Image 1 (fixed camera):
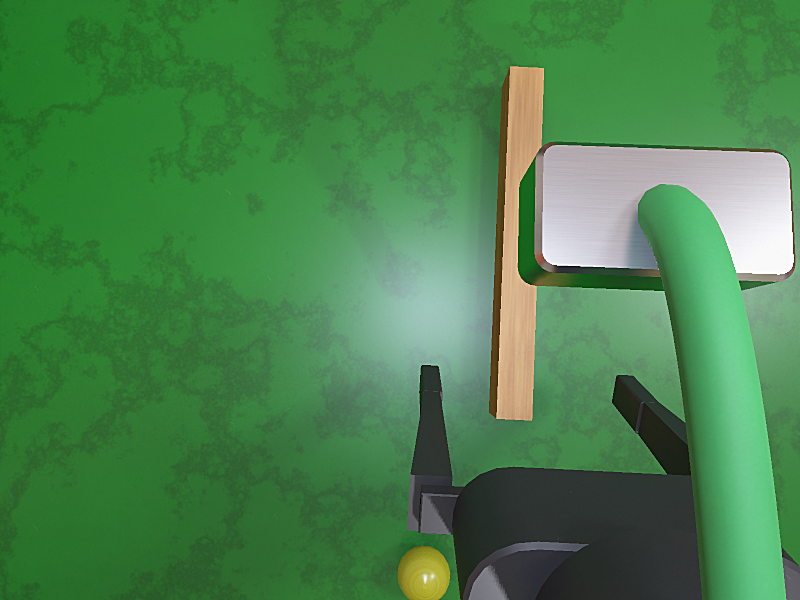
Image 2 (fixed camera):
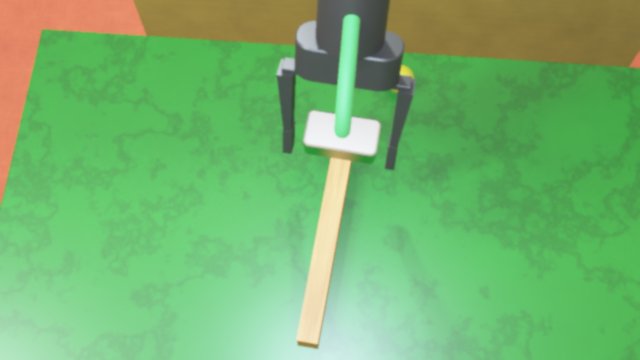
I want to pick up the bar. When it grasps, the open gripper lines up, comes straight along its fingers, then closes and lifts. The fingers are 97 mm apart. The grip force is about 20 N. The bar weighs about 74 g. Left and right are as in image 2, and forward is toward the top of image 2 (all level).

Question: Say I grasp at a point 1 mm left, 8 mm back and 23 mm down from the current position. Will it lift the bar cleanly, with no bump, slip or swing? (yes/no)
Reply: yes
